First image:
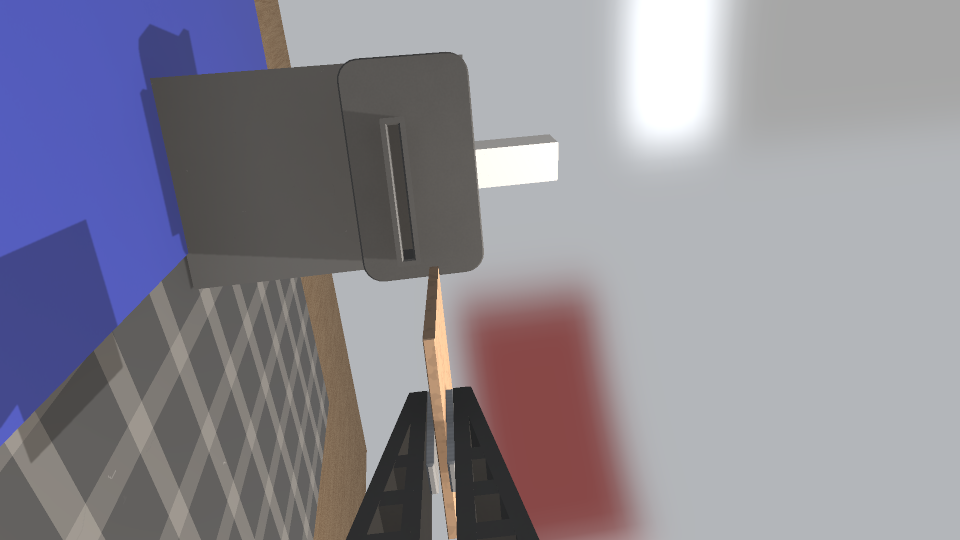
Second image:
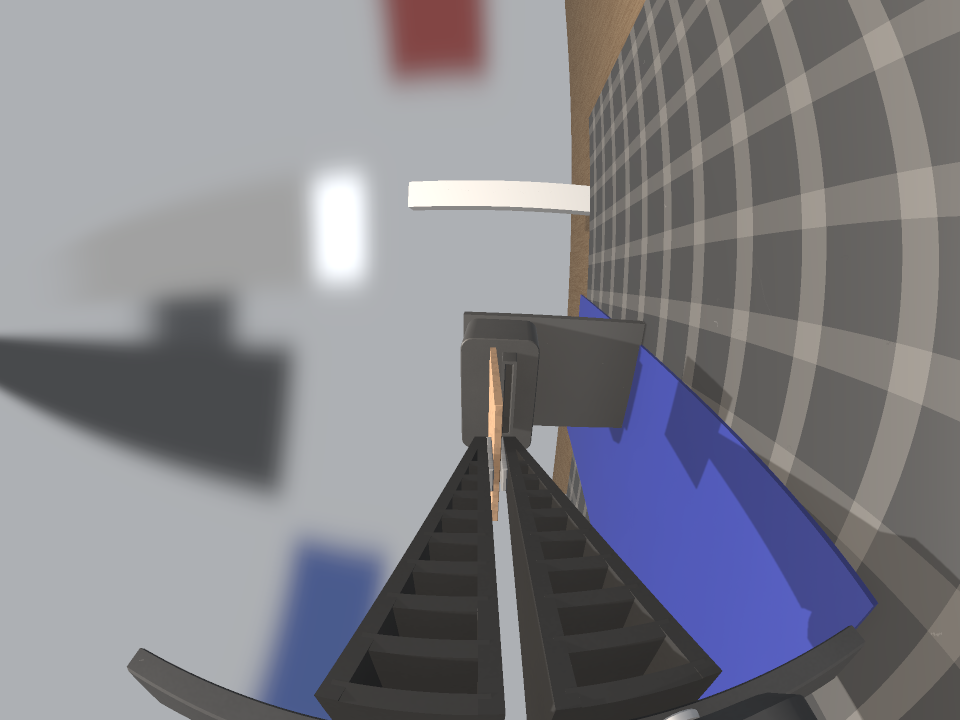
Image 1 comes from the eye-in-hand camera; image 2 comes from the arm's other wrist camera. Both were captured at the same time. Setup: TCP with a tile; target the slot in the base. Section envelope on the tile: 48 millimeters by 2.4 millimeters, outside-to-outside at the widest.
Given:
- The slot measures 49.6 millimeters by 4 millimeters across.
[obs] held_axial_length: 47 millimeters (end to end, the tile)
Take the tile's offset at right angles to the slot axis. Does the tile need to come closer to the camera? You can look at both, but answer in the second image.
No.
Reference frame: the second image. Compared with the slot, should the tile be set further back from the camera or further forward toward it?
Further back
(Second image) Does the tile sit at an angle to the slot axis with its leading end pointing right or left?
left
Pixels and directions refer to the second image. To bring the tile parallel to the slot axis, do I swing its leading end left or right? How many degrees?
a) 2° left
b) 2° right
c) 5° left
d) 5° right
d
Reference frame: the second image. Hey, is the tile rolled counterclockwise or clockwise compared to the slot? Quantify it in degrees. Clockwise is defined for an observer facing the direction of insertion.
0°
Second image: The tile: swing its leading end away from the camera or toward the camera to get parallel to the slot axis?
toward
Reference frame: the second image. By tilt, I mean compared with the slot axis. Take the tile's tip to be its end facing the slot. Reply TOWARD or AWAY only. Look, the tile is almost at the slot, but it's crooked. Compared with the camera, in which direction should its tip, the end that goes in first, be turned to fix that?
TOWARD
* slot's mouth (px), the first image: [400, 194]
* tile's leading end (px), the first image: [443, 346]
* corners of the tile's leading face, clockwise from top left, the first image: [429, 266], [438, 265], [455, 419], [447, 420]
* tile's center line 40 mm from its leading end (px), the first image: [442, 425]
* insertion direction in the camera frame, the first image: [-0.14, -0.24, 0.96]
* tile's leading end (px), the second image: [491, 400]
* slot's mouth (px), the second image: [507, 401]
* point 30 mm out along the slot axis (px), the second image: [506, 430]
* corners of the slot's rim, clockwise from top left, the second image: [505, 365], [512, 365], [508, 433], [502, 433]
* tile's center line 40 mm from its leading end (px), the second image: [495, 457]
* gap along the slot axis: 60.1 mm
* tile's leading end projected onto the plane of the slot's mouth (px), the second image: [497, 344]
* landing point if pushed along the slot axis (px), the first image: [431, 289]
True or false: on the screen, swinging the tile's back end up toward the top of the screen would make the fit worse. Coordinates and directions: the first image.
False
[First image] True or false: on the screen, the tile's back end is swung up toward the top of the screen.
False
